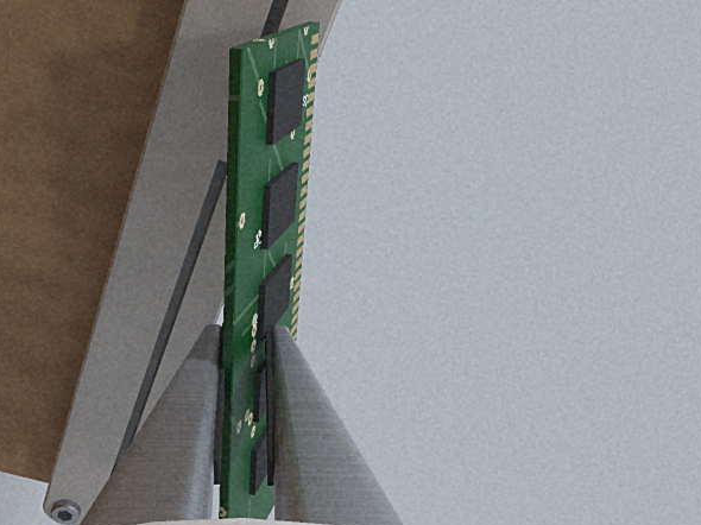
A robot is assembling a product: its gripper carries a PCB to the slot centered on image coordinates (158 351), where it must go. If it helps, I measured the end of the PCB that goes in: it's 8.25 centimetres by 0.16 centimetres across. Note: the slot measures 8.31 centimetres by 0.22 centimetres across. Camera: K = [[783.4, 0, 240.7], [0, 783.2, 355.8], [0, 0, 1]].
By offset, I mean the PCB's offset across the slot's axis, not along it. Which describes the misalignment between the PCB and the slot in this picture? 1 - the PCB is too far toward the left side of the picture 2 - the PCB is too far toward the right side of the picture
2
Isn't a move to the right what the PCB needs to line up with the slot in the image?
No
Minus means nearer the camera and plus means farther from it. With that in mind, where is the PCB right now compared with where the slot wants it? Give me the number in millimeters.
-23.8 mm
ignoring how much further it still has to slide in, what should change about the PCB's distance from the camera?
make it farther
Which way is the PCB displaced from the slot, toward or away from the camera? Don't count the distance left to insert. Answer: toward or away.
toward
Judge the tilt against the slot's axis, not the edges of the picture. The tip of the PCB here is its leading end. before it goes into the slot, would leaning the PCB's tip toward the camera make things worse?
no
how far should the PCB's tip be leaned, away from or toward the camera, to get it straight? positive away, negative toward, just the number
-6°
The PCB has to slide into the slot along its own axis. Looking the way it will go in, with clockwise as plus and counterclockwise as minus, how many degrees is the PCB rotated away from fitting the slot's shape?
-18°
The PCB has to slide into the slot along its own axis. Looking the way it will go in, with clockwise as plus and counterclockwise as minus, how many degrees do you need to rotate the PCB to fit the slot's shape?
+18°
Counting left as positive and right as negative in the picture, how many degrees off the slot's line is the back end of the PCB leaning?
20°
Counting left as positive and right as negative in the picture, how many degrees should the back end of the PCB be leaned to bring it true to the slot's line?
-20°
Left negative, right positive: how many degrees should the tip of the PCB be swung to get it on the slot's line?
-20°
